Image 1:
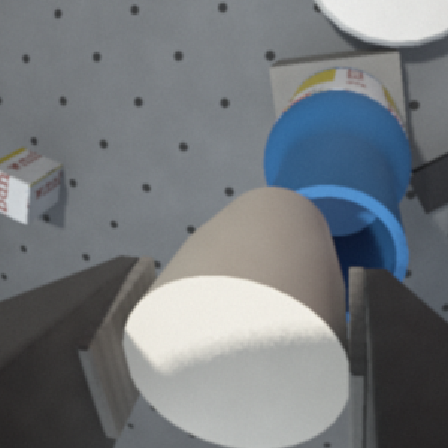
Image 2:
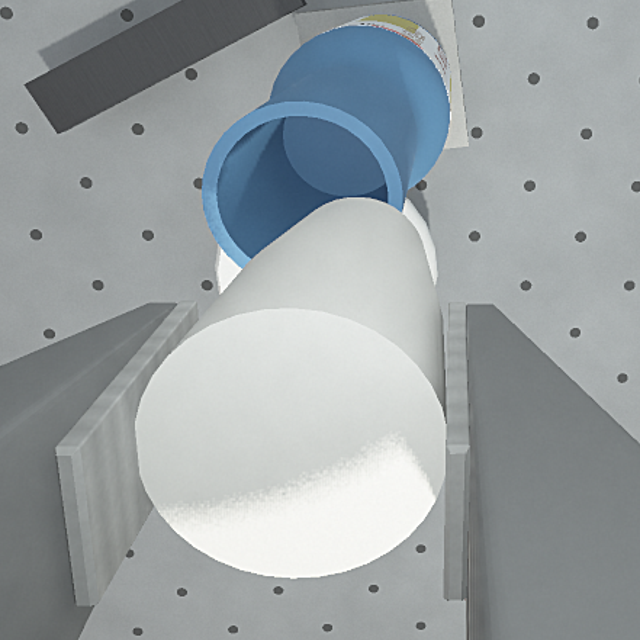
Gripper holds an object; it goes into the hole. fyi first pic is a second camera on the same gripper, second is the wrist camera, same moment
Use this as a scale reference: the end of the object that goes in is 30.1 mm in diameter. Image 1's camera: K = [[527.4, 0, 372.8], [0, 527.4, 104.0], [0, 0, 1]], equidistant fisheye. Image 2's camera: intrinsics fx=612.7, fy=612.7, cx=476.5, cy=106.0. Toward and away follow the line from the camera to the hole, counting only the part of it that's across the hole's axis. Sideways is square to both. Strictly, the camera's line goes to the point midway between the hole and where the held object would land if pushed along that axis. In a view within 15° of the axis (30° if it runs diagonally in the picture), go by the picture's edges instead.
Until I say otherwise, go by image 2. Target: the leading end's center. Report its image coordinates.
(358, 261)

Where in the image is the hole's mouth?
(303, 198)

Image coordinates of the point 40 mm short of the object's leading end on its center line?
(300, 428)

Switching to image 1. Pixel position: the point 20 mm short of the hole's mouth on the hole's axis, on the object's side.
(324, 308)

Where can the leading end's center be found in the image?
(274, 238)

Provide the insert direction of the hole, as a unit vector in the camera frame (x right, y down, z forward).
[-0.03, -0.20, 0.98]

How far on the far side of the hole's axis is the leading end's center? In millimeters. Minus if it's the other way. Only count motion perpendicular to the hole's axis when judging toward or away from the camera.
-6

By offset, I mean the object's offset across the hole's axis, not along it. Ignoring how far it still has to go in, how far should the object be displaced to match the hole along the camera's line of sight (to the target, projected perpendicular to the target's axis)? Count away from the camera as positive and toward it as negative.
+6 mm

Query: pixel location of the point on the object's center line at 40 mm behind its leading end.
(237, 360)

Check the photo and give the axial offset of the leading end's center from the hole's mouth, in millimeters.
7 mm

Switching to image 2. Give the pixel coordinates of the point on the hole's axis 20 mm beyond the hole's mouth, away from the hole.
(270, 246)

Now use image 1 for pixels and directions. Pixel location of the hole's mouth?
(328, 259)

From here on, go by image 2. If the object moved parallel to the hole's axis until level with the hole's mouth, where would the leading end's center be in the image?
(364, 243)

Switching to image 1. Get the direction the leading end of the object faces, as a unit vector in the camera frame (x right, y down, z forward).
[-0.03, -0.20, 0.98]

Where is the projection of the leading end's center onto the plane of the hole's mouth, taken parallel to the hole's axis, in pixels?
(279, 224)
